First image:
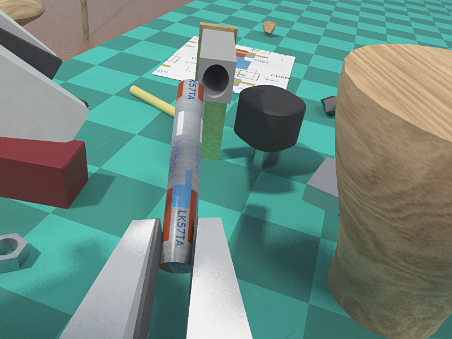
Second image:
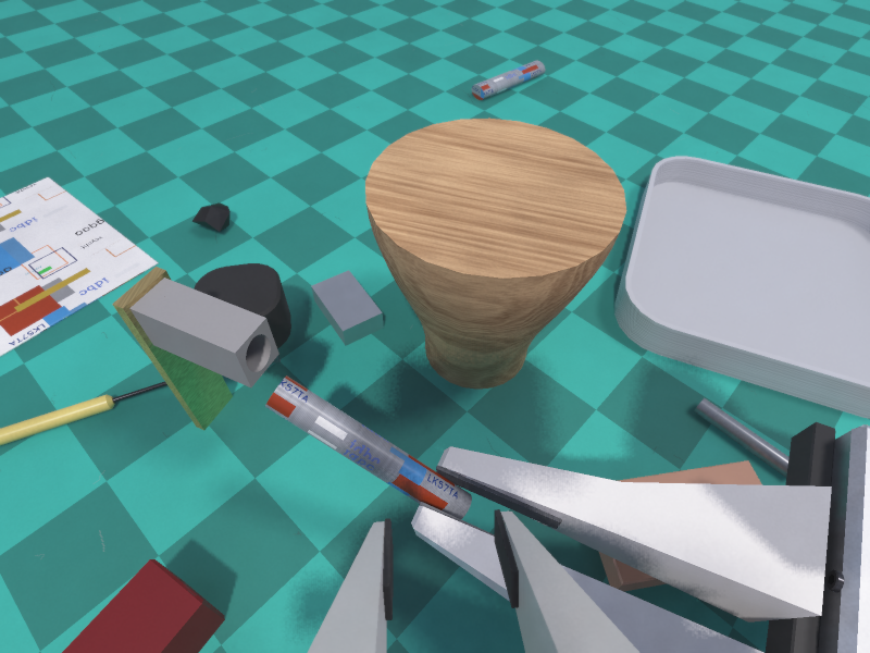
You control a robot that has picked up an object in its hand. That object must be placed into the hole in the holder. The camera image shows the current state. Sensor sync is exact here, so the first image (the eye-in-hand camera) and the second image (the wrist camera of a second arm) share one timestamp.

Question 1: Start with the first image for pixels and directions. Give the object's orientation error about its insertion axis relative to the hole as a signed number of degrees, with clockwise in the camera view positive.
-9°
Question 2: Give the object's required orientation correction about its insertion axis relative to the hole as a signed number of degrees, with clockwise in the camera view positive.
9°
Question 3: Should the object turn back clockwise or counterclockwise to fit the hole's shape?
clockwise
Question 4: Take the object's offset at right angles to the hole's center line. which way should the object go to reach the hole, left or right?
right
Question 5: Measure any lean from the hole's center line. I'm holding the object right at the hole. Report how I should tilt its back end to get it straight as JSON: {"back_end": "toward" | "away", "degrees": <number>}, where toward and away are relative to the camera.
{"back_end": "toward", "degrees": 26}
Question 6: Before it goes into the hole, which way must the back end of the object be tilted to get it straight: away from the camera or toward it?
The back end must be tilted 26° toward the camera.
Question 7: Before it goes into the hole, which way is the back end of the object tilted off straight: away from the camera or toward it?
The back end is tilted 26° away from the camera.
